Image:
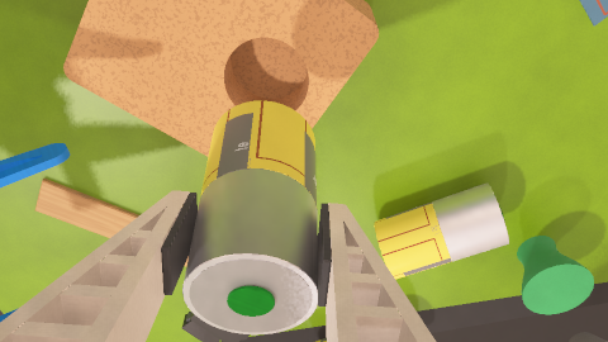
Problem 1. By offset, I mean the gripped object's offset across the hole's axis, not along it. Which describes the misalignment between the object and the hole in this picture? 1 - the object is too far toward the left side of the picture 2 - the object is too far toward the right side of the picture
2

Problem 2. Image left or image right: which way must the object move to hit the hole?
Image left

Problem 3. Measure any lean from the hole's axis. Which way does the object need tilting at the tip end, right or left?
Right

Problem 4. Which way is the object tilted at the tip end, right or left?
Left

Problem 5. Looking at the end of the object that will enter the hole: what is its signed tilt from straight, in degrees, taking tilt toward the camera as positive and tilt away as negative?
9°
